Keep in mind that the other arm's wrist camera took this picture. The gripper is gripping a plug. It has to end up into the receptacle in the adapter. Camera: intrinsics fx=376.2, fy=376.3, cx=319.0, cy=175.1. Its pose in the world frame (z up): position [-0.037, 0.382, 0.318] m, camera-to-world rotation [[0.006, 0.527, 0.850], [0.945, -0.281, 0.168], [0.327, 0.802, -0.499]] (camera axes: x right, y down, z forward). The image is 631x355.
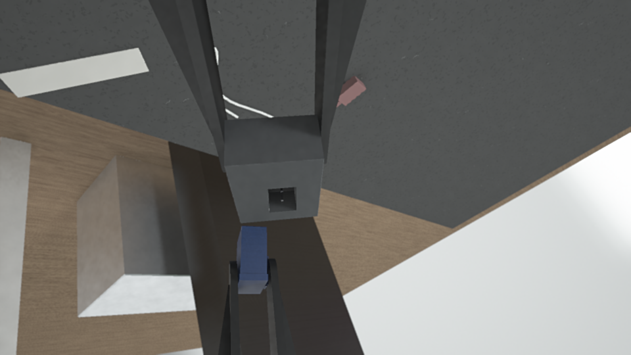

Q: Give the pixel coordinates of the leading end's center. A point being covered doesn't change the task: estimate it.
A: (251, 234)
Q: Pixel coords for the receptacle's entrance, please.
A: (282, 200)
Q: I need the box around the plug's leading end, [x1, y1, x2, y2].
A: [237, 225, 266, 242]
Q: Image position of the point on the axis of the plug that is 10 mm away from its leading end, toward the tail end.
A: (250, 261)
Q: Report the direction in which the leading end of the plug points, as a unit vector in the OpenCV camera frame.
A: [-0.07, -0.85, 0.51]
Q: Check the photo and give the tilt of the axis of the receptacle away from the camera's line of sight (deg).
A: 62
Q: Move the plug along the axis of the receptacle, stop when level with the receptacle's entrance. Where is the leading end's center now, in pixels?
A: (251, 232)
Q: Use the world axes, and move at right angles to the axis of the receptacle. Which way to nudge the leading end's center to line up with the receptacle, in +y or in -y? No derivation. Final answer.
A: +y
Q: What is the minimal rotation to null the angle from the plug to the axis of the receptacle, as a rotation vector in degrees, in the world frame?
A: [-3, -1, 0]
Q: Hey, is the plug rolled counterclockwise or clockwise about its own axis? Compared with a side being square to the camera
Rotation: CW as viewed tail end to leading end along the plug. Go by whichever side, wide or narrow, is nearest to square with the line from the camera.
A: Clockwise
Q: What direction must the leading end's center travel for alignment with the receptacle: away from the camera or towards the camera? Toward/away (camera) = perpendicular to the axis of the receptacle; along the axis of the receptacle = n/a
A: Towards
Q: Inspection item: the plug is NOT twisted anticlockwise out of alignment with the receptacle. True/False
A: True
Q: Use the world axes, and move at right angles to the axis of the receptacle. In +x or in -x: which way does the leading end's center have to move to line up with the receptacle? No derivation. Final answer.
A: -x
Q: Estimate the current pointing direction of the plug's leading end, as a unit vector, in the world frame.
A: [-0.01, 0.26, -0.97]
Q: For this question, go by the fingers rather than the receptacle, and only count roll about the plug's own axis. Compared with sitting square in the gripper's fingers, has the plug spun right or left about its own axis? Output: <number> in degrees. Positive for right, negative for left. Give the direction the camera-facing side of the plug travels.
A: +3
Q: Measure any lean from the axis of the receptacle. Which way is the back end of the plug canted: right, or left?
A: It's canted left.
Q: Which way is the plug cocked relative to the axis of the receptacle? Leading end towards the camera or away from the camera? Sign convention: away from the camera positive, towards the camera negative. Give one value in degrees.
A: -1
